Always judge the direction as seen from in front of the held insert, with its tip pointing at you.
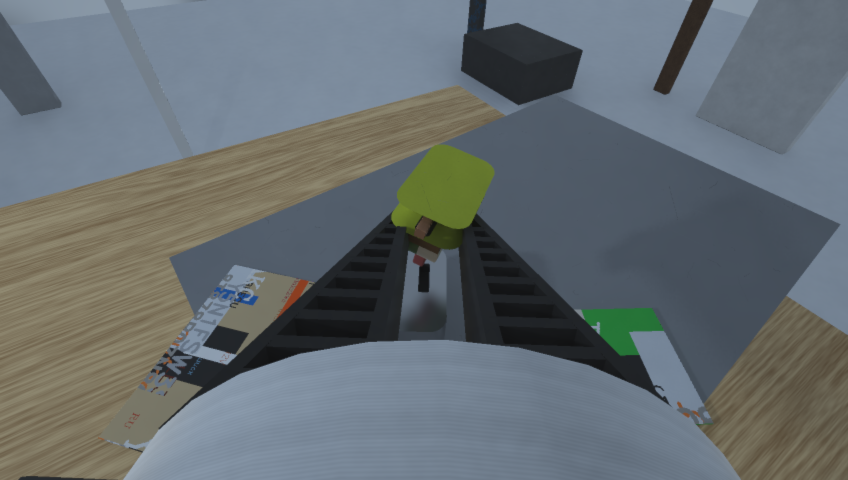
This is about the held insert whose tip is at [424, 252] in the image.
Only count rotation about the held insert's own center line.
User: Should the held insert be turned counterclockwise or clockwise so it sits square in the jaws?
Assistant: clockwise

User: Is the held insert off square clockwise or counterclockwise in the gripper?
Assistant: counterclockwise

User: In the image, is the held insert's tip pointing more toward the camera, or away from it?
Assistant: away
